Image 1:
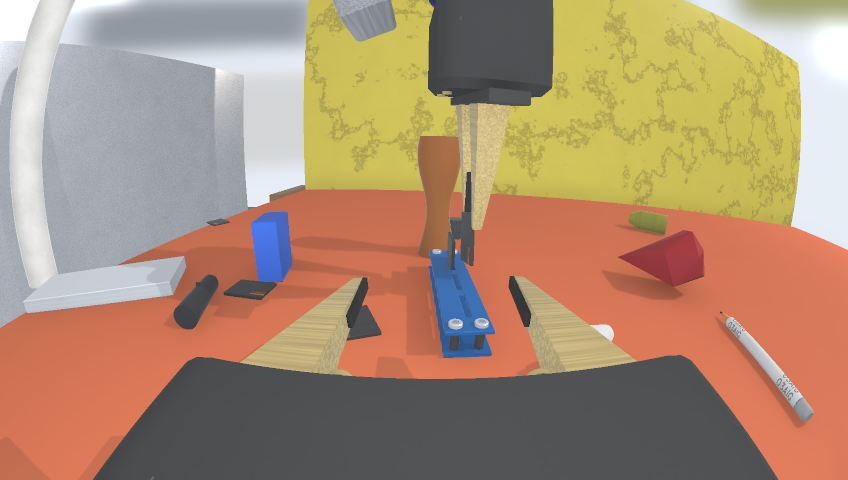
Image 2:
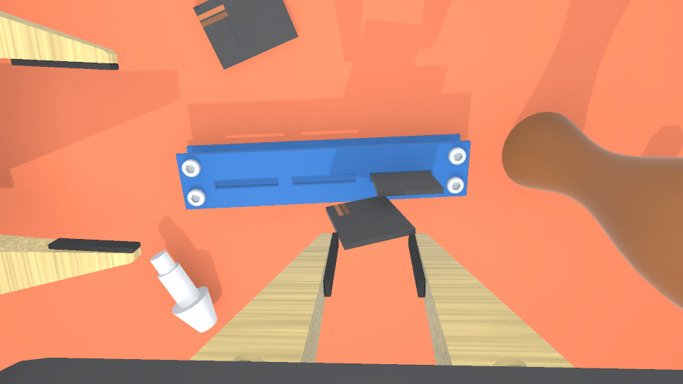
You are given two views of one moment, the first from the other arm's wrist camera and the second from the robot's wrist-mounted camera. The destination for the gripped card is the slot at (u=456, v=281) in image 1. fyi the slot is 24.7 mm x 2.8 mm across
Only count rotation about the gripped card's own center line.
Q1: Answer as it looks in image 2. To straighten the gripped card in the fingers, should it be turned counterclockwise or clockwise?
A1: clockwise
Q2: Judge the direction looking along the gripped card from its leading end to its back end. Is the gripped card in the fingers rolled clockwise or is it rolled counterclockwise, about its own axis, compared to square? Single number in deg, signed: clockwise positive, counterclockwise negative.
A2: +5
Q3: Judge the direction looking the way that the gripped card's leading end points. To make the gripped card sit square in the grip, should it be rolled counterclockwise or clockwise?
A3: clockwise
